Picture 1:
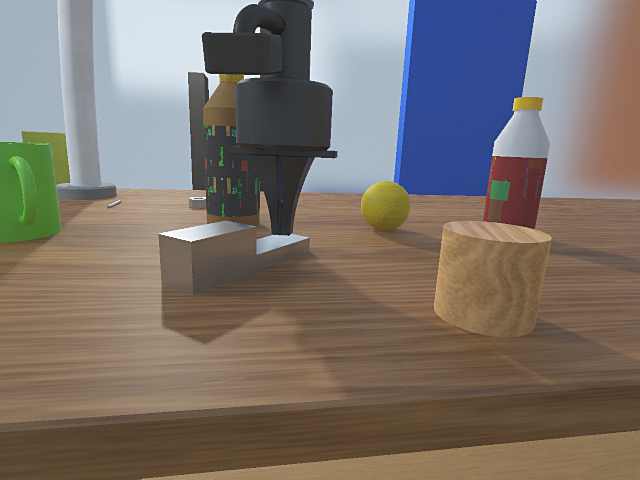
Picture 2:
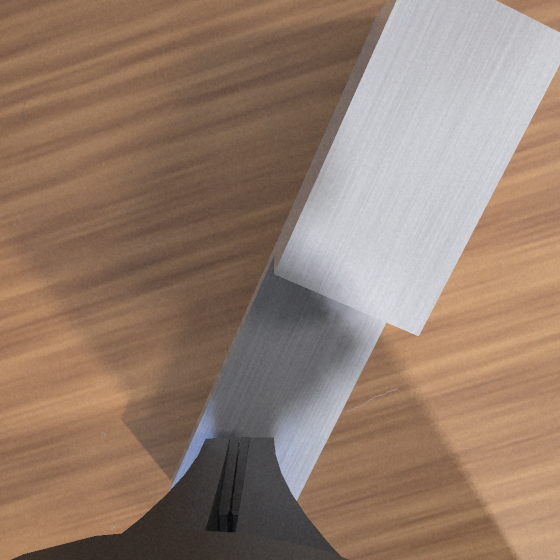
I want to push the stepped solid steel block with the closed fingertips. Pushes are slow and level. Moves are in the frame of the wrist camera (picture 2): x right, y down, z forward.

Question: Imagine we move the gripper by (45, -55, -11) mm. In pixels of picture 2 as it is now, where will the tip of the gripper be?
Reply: (428, 243)

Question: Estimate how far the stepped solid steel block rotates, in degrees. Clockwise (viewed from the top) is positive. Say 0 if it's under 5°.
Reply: -18
